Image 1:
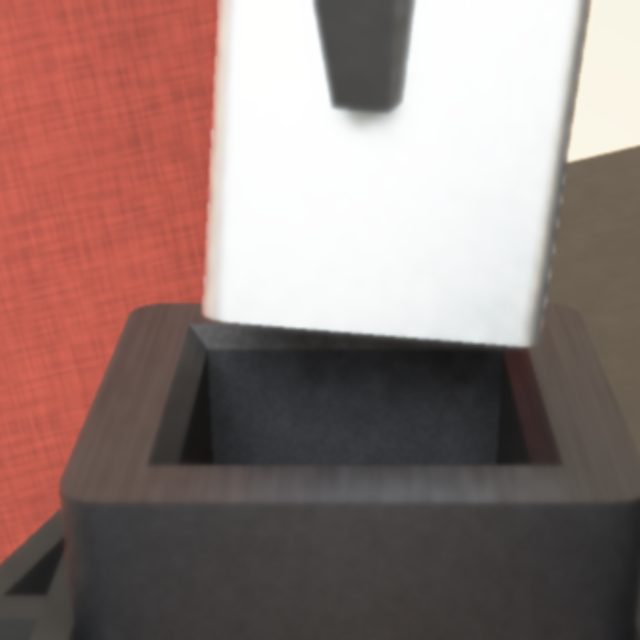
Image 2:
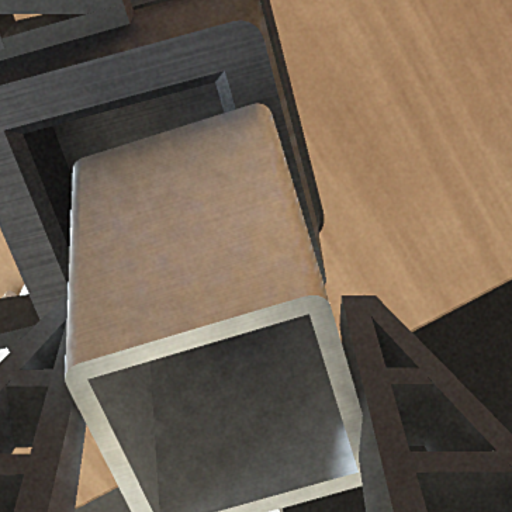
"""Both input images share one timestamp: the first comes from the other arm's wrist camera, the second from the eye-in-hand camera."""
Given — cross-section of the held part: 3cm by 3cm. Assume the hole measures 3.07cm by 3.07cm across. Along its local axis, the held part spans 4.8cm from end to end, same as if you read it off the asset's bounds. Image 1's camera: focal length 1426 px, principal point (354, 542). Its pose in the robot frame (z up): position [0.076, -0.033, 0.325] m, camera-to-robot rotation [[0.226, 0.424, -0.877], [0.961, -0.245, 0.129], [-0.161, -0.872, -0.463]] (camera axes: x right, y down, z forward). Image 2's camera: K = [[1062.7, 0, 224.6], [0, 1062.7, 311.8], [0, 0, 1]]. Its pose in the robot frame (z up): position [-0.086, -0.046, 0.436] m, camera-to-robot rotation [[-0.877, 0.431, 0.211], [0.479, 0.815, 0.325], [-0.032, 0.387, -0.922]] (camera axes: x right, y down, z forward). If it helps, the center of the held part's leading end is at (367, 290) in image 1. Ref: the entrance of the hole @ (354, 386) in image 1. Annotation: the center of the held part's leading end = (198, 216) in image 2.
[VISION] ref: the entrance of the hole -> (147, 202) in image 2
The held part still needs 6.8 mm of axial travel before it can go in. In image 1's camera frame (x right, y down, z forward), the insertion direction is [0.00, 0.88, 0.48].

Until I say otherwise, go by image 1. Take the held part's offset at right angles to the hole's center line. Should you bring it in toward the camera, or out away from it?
In toward the camera

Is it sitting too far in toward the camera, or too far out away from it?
Too far out away from it

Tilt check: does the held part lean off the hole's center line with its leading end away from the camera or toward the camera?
Toward

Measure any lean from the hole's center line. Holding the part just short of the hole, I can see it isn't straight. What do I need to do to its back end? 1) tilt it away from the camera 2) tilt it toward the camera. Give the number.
2

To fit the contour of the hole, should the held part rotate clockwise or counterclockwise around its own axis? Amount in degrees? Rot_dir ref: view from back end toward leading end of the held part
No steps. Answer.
Clockwise, 1°

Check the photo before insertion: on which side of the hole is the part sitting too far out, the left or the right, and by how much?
The right, 1.2 mm

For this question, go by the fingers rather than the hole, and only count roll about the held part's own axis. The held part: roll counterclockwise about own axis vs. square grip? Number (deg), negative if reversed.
16
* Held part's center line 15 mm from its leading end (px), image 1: (383, 131)
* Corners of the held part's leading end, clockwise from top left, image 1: (221, 242), (503, 266), (543, 348), (200, 319)
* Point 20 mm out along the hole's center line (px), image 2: (139, 264)
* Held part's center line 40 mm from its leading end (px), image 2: (223, 385)
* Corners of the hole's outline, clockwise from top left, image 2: (20, 138), (215, 86), (266, 261), (87, 305)
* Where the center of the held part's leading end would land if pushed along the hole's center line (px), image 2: (198, 197)
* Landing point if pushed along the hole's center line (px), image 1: (367, 356)

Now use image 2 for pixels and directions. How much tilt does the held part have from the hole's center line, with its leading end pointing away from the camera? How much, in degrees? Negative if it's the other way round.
-3

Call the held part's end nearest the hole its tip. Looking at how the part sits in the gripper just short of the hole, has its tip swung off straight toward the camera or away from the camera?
Its tip has swung 3° toward the camera.

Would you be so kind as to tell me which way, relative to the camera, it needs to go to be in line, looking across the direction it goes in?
Away from the camera

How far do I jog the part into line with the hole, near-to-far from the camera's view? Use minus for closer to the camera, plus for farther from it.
+1.8 mm
